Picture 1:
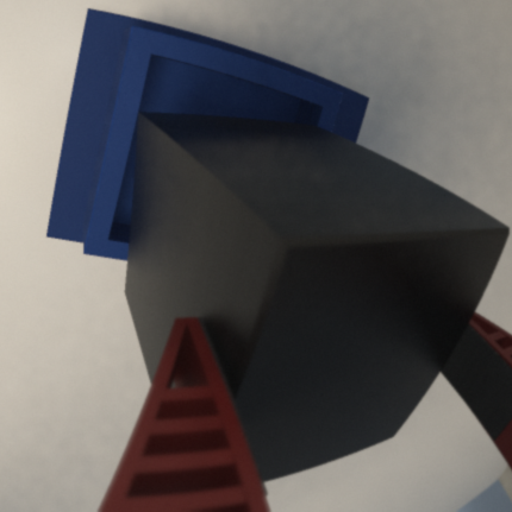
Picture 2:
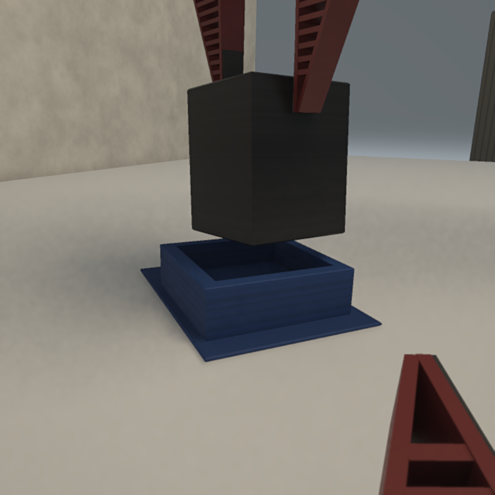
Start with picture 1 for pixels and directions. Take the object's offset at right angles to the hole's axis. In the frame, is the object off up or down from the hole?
down
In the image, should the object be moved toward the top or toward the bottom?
Top
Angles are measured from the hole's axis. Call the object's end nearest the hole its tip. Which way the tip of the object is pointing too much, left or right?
It points too much to the left.
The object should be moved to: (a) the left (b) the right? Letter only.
b
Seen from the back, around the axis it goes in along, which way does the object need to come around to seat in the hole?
Clockwise
